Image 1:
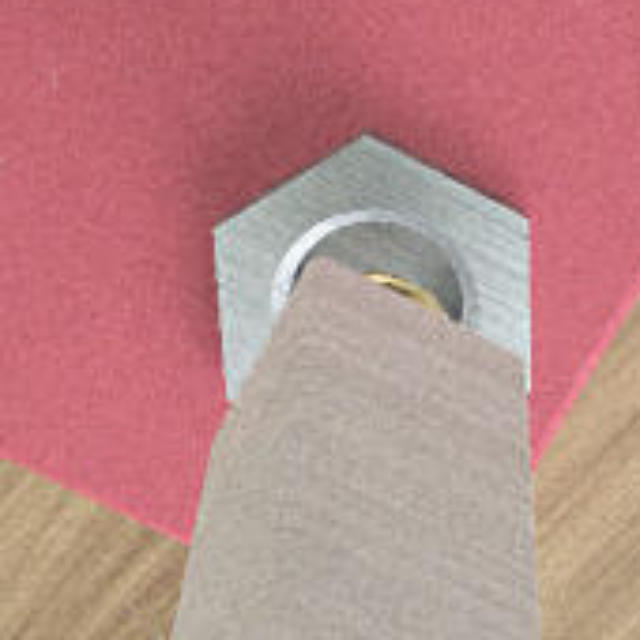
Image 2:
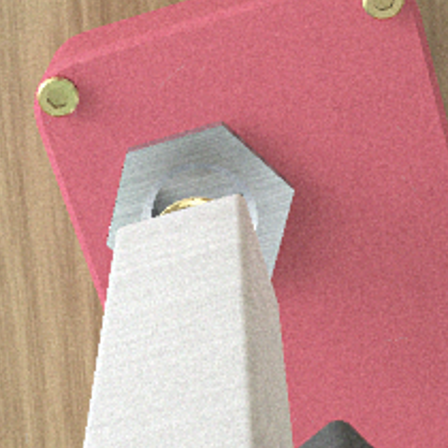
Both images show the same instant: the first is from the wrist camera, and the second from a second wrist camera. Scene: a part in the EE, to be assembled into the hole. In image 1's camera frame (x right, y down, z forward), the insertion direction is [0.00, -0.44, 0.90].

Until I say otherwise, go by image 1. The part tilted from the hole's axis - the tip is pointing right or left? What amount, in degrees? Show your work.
Tip at (372, 355)
50 mm back along its center line: (351, 605)
If it were straight, that would be at (351, 605)
The difference has a component of 0.0 px left
At about 14.54 px/mm, that's 0.0 / 14.54 = 0.0 mm
Its tail end leans asin(0.0 / 50) = 0° that way
Answer: 0°
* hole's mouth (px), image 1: (374, 311)
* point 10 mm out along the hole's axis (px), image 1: (371, 348)
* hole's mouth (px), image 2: (199, 217)
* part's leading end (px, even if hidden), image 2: (198, 241)
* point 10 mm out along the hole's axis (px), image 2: (199, 238)
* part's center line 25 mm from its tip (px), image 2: (197, 302)
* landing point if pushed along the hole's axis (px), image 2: (198, 217)
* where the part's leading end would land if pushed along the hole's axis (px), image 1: (375, 312)

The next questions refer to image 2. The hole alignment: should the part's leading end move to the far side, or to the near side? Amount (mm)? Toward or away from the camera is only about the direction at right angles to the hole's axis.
0.0 mm
